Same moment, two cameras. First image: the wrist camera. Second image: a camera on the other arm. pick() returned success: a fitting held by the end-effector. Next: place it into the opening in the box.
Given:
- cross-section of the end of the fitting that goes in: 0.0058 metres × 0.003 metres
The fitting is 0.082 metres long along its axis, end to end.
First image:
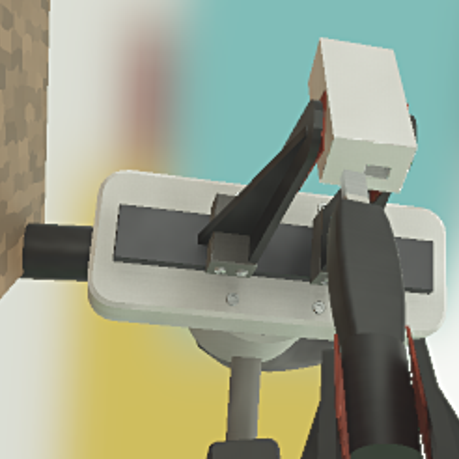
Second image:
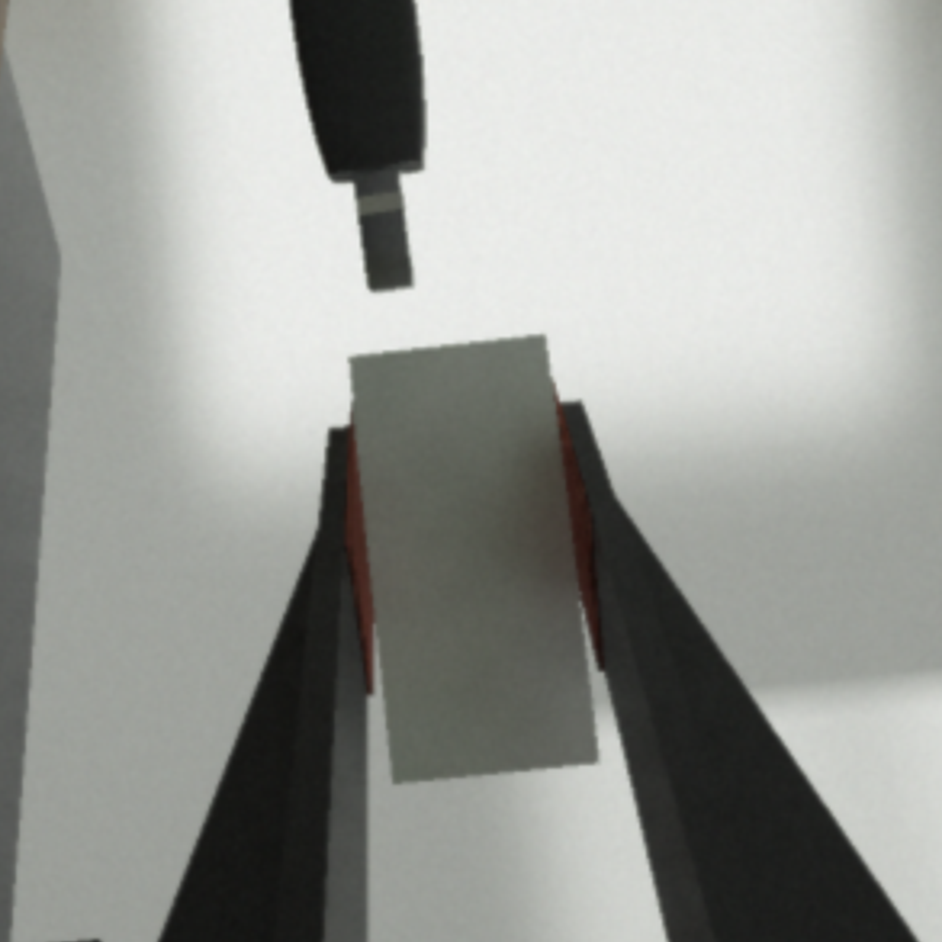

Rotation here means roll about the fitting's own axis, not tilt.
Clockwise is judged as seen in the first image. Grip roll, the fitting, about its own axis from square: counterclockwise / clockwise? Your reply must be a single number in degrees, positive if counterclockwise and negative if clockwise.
-24

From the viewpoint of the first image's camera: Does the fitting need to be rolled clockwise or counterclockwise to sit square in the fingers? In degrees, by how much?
counterclockwise, 24°

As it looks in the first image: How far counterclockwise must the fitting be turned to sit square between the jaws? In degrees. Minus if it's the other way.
24

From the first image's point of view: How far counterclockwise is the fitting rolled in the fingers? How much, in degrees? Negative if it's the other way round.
-24
